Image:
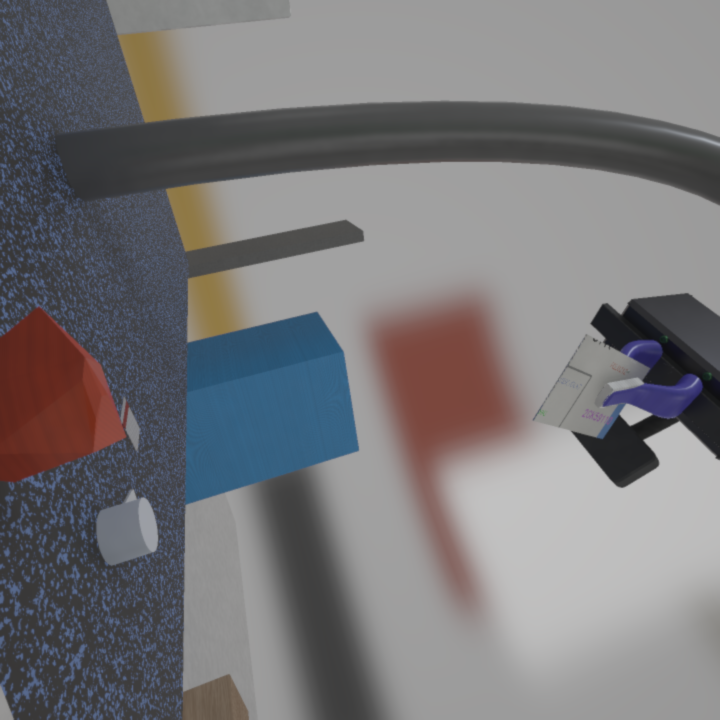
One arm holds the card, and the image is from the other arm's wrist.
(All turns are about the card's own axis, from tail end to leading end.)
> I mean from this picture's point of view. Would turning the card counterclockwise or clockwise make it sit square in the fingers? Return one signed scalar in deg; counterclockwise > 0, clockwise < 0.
-17
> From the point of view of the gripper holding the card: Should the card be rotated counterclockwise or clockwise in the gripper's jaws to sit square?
Counterclockwise
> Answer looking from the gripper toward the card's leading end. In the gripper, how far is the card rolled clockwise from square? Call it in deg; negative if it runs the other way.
17
